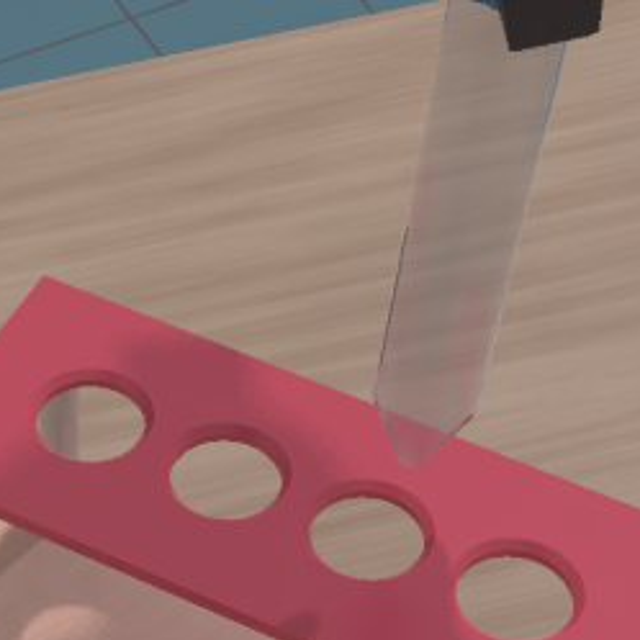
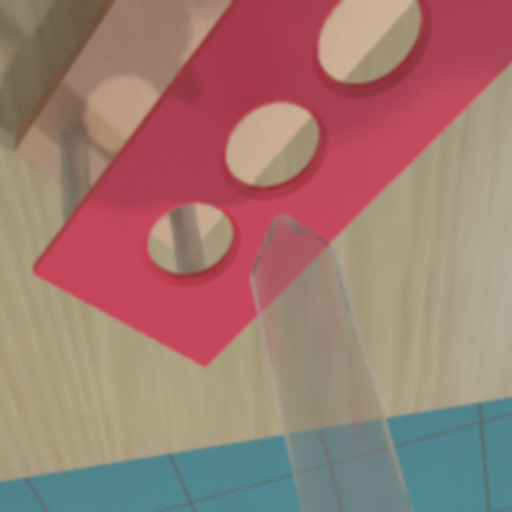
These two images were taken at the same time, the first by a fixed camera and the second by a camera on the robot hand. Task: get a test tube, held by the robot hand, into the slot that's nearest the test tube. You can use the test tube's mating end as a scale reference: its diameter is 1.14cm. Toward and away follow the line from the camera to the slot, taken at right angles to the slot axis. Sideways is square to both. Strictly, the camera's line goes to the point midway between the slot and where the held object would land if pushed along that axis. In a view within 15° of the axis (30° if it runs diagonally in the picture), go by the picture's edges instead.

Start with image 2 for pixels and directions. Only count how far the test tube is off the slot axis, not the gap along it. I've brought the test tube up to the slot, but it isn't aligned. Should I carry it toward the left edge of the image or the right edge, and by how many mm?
The right edge, 1.3 mm

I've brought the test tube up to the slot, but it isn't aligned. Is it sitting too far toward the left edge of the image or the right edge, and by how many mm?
The left edge, 1.3 mm

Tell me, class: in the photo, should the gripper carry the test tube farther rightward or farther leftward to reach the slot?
It should carry it farther rightward.

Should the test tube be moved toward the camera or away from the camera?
toward the camera

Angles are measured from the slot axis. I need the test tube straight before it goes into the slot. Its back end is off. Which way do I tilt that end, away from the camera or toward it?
Toward the camera.

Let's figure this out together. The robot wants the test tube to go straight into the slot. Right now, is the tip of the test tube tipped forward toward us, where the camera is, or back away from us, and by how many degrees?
Forward toward us, 2 degrees.
